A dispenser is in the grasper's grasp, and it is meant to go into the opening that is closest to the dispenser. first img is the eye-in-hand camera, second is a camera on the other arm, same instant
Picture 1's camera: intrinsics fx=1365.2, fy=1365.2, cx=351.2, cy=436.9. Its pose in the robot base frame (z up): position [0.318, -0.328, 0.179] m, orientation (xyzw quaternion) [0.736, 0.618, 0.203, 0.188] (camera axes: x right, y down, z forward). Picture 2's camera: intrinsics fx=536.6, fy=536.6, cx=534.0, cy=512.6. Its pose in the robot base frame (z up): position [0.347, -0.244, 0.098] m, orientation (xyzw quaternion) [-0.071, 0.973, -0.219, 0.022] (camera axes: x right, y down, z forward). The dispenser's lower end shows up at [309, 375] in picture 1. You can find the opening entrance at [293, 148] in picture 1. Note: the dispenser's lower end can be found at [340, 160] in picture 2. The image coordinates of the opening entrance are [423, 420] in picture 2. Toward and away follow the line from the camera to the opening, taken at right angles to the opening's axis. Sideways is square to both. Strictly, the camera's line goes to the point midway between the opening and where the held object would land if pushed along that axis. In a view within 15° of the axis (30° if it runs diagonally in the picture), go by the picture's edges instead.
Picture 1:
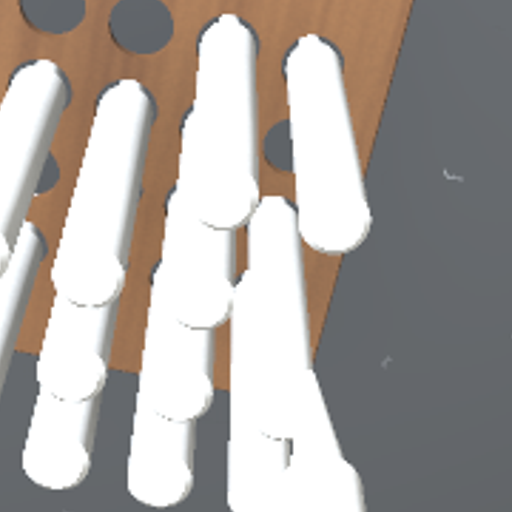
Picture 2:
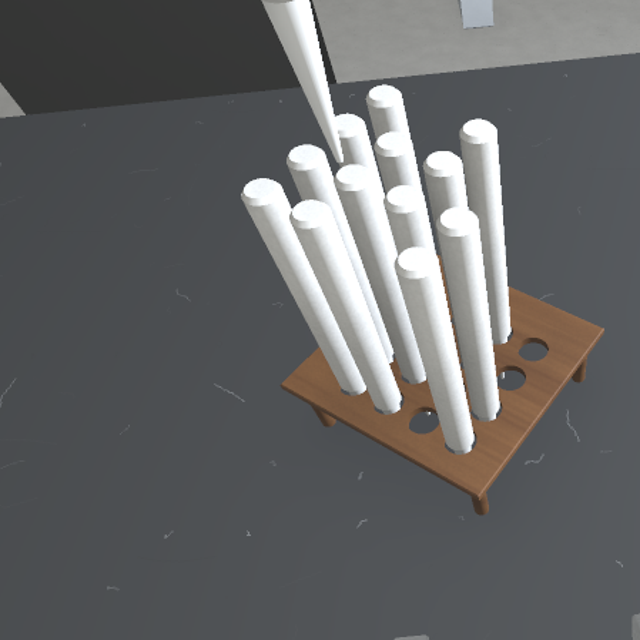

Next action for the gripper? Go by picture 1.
It's lined up and straight, so slide it straight in.
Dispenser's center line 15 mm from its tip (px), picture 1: [315, 443]
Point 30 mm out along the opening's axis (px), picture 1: [299, 218]
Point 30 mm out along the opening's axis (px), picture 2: [400, 352]
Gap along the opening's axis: 78.8 mm
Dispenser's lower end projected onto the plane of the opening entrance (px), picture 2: [426, 419]
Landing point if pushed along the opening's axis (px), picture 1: [290, 144]
